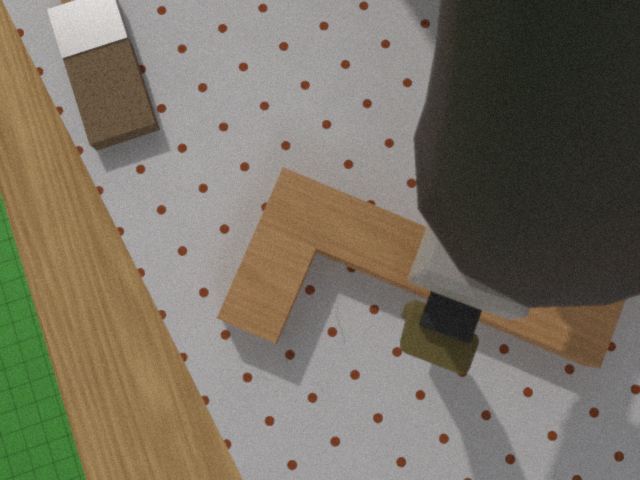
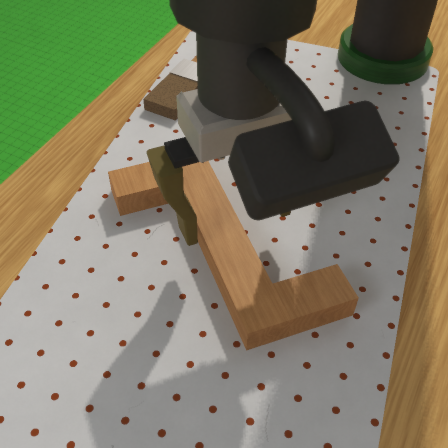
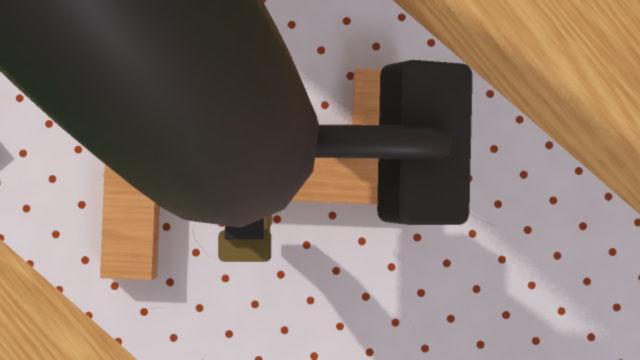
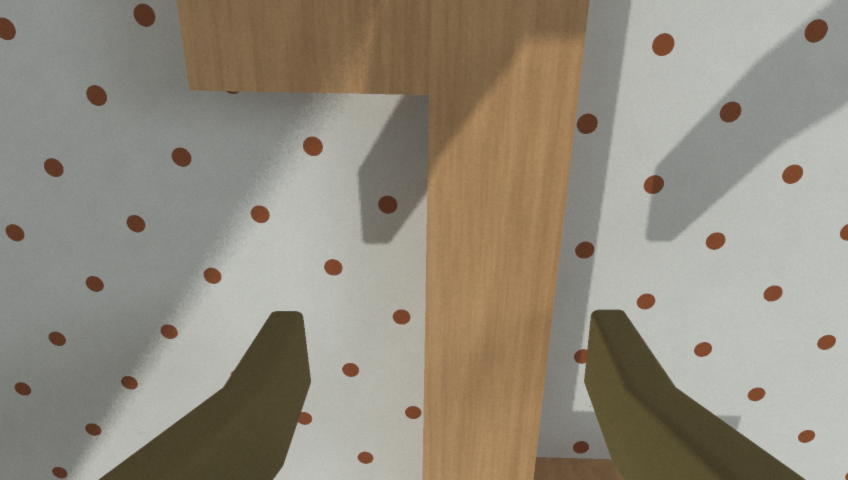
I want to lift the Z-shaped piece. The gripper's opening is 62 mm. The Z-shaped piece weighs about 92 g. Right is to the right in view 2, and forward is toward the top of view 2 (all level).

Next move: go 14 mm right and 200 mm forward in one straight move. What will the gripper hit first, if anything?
Nothing
